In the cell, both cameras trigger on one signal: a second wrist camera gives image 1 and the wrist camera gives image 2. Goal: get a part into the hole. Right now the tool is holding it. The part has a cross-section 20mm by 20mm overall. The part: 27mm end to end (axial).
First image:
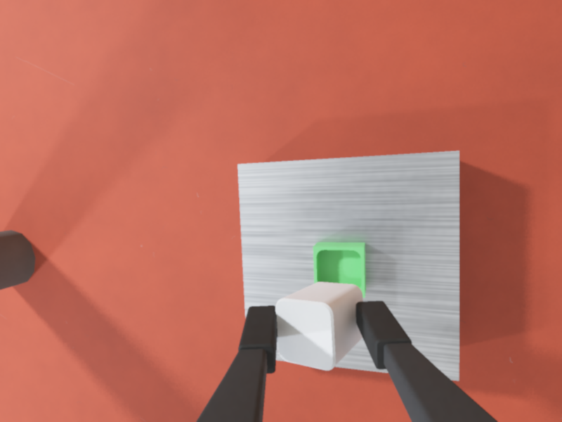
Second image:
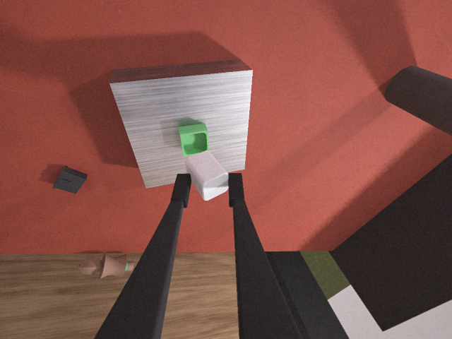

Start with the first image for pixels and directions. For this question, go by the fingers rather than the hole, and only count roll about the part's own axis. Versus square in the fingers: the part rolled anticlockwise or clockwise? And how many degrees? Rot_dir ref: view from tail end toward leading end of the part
0.3° anticlockwise
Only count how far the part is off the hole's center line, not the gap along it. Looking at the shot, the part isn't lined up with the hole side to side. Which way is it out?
Right
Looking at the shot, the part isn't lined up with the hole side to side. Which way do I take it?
Left
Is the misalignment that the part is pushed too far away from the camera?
Yes
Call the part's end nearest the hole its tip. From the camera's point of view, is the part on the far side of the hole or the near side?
The far side
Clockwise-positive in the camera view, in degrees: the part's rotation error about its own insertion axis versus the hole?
-2.7°
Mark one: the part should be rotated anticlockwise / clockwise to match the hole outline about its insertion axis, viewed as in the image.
clockwise
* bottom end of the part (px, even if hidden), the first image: (338, 309)
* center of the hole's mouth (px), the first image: (338, 271)
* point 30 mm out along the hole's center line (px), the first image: (329, 292)
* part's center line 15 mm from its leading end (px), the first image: (320, 321)
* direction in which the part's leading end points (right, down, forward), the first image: [0.54, -0.02, 0.84]
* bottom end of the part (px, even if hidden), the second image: (198, 163)
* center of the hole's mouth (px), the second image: (195, 143)
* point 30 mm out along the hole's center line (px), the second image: (202, 165)
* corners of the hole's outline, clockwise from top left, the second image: (181, 135), (206, 132), (207, 151), (184, 155)
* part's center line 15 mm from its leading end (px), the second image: (207, 176)
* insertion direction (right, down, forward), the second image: [-0.28, -0.64, 0.71]
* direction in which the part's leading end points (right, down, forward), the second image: [-0.53, -0.61, 0.58]
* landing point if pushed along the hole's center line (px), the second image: (190, 139)
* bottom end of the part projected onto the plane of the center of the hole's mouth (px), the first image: (346, 283)
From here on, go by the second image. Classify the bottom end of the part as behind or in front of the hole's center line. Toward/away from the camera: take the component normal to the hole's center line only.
in front
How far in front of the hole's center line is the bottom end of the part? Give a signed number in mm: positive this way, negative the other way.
5.9
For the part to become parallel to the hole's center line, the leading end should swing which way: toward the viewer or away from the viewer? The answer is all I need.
away
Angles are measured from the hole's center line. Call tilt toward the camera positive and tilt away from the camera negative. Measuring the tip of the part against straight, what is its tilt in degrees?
+6.4°
